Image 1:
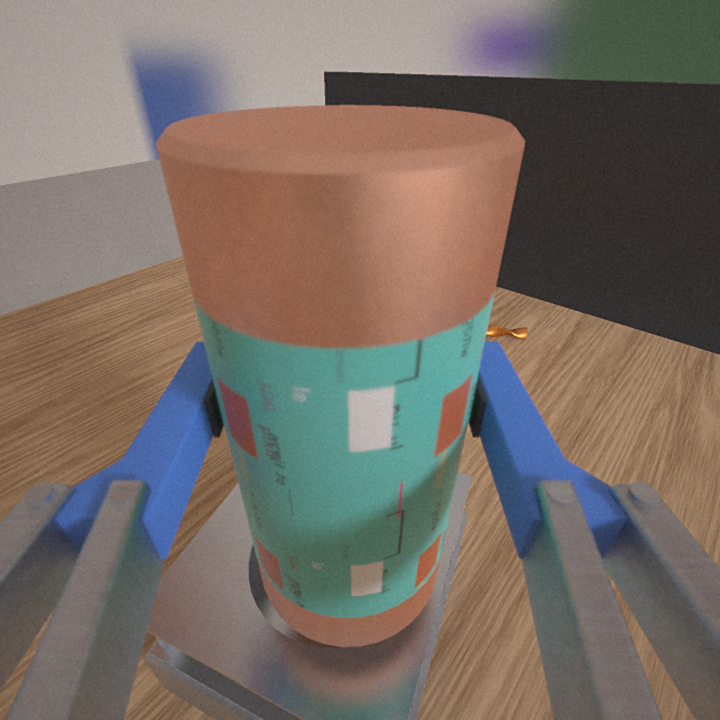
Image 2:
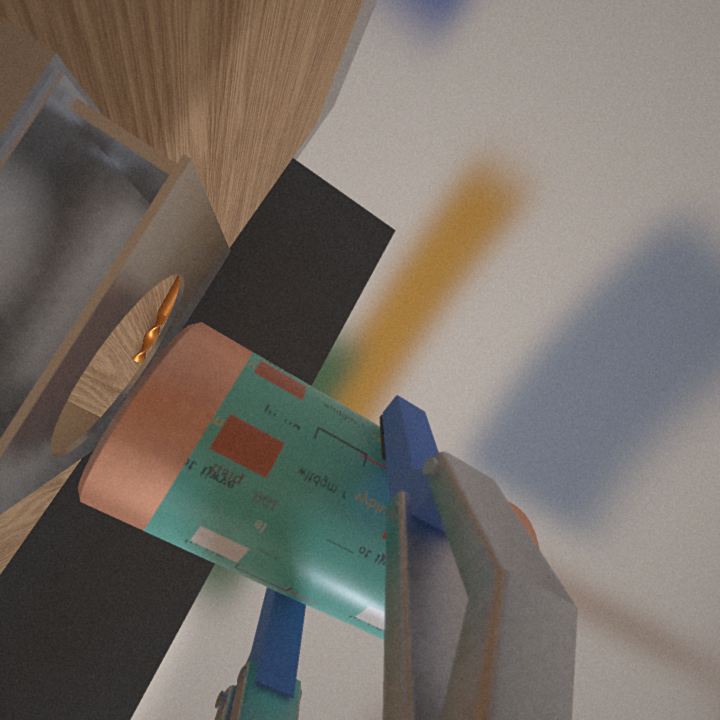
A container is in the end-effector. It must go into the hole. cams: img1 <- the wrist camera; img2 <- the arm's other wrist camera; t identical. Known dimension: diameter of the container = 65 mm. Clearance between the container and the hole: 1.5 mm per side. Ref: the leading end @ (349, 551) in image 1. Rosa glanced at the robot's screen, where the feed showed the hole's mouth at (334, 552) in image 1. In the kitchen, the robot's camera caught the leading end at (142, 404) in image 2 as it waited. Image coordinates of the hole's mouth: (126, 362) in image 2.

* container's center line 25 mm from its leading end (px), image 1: (348, 510)
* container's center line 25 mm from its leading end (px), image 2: (212, 440)
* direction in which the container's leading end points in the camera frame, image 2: [-0.83, -0.51, -0.21]
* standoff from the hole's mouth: 11.7 mm
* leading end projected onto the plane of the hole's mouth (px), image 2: (108, 386)
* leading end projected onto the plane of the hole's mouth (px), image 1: (349, 568)

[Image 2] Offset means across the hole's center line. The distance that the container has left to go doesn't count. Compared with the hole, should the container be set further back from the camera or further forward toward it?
Further back

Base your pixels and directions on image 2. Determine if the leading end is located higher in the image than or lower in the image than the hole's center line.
lower

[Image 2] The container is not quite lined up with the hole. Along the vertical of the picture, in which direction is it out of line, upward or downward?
Downward

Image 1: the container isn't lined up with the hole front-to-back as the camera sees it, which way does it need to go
back, away from the camera

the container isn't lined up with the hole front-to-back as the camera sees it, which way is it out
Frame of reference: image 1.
forward, toward the camera
